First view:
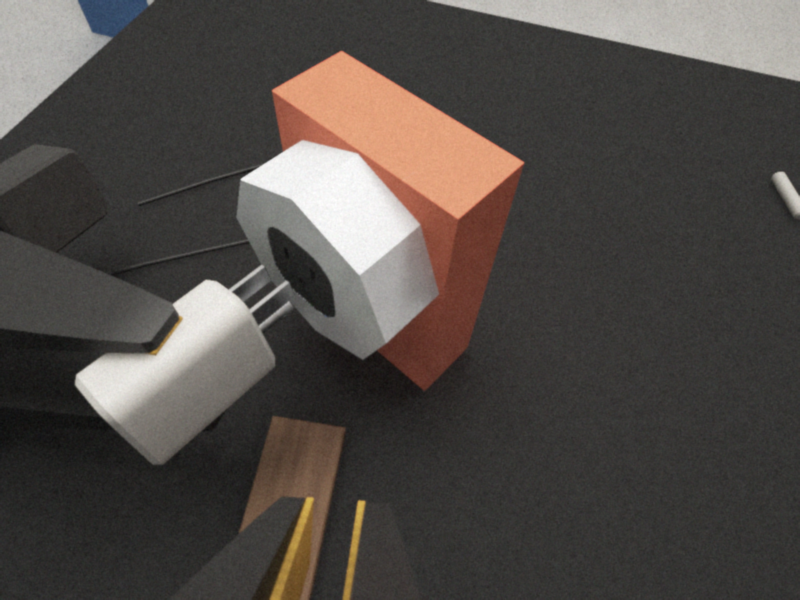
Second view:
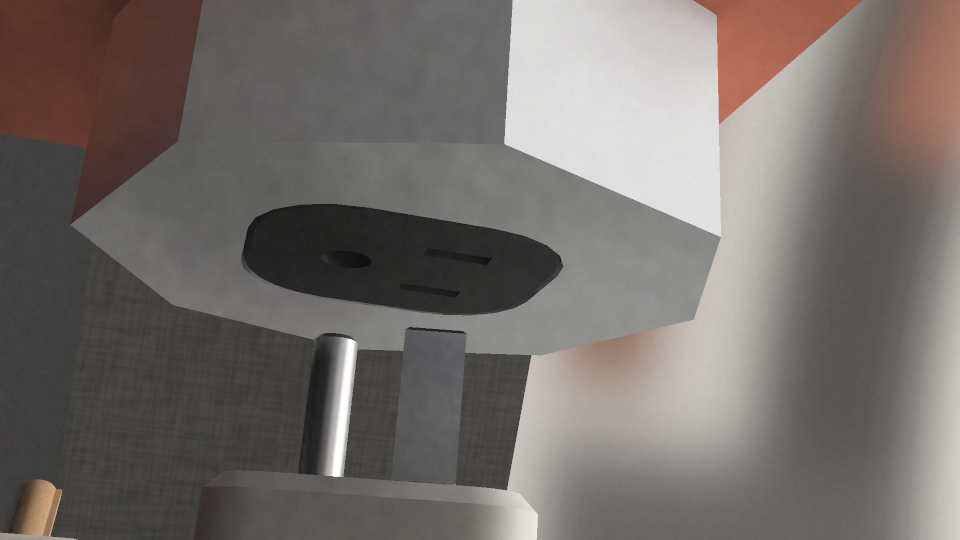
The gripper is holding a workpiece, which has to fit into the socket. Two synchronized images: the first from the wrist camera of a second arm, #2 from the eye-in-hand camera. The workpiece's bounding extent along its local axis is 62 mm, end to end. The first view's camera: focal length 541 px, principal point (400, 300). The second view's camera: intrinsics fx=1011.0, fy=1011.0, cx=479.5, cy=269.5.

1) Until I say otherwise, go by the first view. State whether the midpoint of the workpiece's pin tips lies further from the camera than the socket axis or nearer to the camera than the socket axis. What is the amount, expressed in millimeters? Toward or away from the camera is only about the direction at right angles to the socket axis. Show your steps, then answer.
The first view: tip at (284, 290), socket at (301, 274)
The second view: tip at (390, 341), socket at (398, 267)
Let g be the gap along the axis, d the offset away from the first view's camera, and s the offset downward in the first view
s ≈ 0.7 mm
In the first view it looks 7.7 mm out along the axis: 0.95 g + 0.32 d = 7.7
In the second view it looks -0.1 mm across the axis (right is positive): -0.74 d - 0.67 s = -0.1
Solving: g = 8.3 mm, d = -0.5 mm
So: nearer, 0.5 mm
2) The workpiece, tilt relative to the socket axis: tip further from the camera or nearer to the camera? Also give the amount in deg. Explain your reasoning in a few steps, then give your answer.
If it were straight, the workpiece would be seen about 74° from end-on
It's seen about 73° from end-on
Its back end leans 74 - 73 = 1° nearer to the camera, so its tip points further from the camera
So: further, 1°
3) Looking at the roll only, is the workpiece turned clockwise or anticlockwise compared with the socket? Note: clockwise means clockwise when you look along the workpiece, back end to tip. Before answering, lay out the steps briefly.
Across its tip, its midline runs from (276, 273) to (291, 307)
Matched to the socket, that would run from (280, 276) to (287, 304)
So it's rolled about 15° anticlockwise
So: anticlockwise
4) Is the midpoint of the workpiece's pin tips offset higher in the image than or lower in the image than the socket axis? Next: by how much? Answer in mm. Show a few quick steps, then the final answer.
Tip at (284, 290), socket at (301, 274)
Gap along the axis ≈ 8.3 mm
Pushed straight in, it lands at (303, 275)
Its miss has a component of 2.2 px toward the bottom of the picture
Scale that way ≈ 3.04 px/mm
Offset = 2.2 / 3.04 = 0.7 mm
So: lower, 0.7 mm
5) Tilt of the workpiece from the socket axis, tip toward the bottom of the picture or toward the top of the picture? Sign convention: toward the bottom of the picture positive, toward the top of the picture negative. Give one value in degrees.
-1
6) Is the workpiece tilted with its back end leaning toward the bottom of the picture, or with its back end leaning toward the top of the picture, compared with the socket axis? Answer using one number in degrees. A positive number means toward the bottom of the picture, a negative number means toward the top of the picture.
1
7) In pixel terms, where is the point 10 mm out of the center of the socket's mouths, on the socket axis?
(278, 292)
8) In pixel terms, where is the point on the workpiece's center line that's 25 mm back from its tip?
(222, 340)
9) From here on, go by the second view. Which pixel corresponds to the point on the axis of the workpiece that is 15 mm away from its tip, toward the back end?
(376, 480)
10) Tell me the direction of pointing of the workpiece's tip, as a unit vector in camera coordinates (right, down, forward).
[0.07, -0.95, 0.32]
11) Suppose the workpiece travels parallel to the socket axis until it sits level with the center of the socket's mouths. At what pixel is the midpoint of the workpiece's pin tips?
(396, 269)
